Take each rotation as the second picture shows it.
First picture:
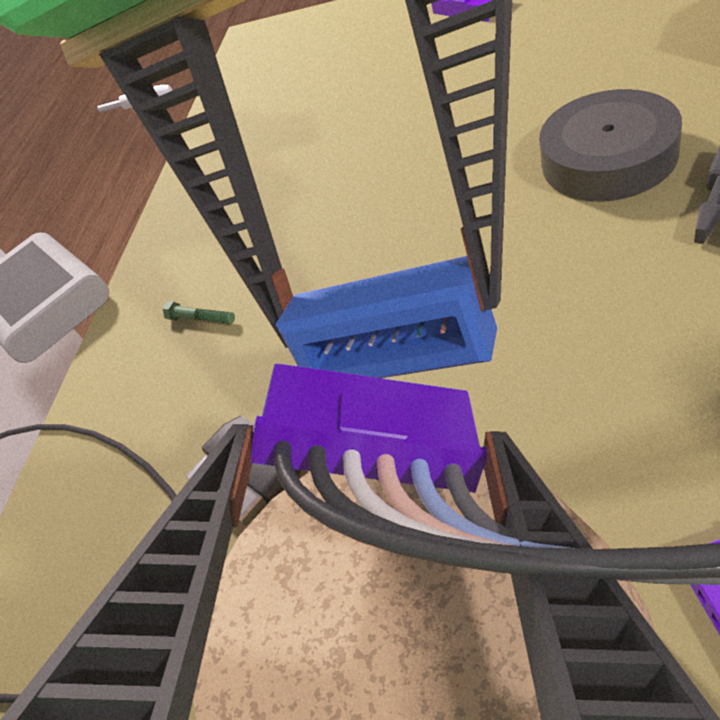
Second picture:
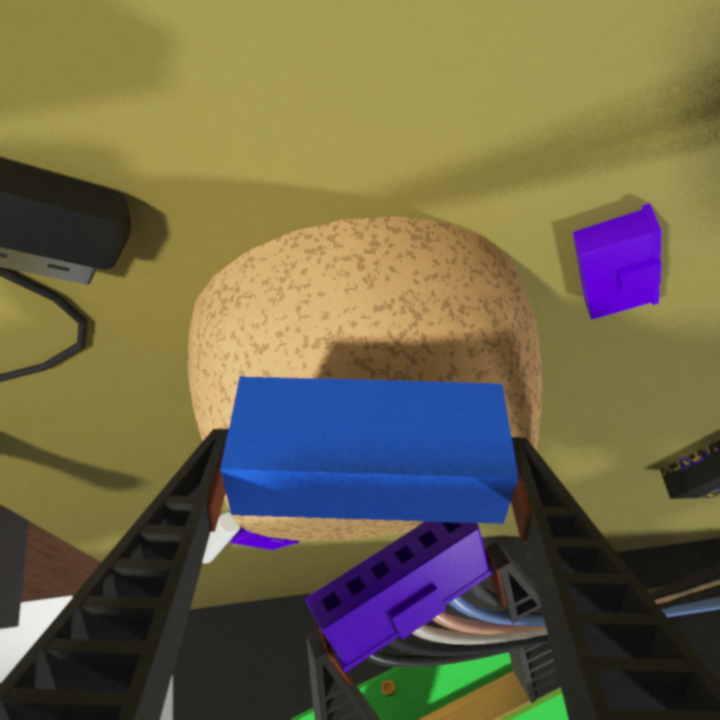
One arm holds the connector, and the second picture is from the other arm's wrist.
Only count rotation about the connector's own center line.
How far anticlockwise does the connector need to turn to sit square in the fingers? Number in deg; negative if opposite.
-8
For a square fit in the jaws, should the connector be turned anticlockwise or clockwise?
Clockwise
